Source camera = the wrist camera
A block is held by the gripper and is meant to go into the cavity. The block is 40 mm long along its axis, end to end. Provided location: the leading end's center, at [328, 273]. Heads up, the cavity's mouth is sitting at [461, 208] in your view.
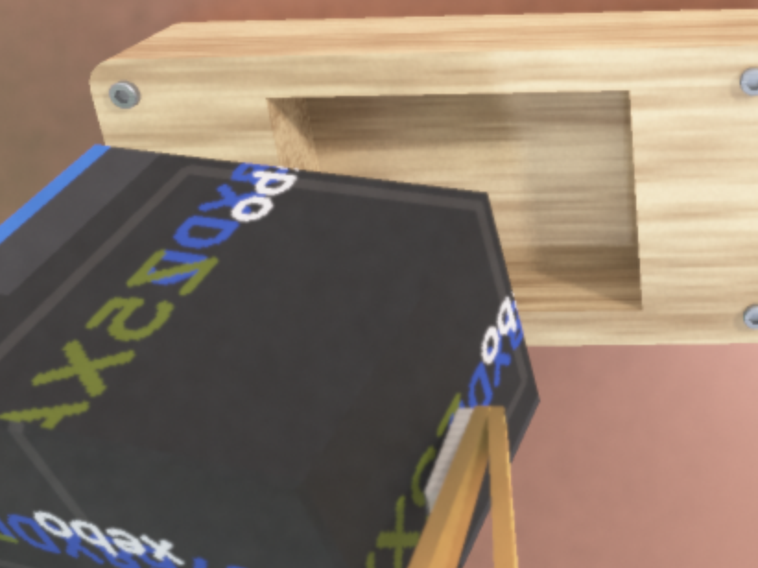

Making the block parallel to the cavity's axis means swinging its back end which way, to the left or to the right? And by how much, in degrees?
Right, 13 deg
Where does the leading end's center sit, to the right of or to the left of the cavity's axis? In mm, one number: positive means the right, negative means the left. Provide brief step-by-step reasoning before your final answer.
Leading end at [328, 273], cavity at [461, 208]
Gap along the axis ≈ 26.7 mm
Pushed straight in, it lands at [389, 190]
Its miss has a component of 70.0 px to the left
Scale that way ≈ 6.25 px/mm
Offset = 70.0 / 6.25 = 11.2 mm
Final answer: -11.2
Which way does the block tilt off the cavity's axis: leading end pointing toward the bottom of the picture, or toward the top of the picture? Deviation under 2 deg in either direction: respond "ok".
Up
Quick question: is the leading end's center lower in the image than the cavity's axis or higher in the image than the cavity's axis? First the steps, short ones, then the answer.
Leading end at [328, 273], cavity at [461, 208]
Gap along the axis ≈ 26.7 mm
Pushed straight in, it lands at [389, 190]
Its miss has a component of 17.7 px toward the top of the picture
Scale that way ≈ 5.73 px/mm
Offset = 17.7 / 5.73 = 3.1 mm
Final answer: Higher
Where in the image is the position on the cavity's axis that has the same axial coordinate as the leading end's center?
[414, 294]
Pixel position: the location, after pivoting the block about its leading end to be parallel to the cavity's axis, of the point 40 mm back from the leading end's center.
[179, 478]
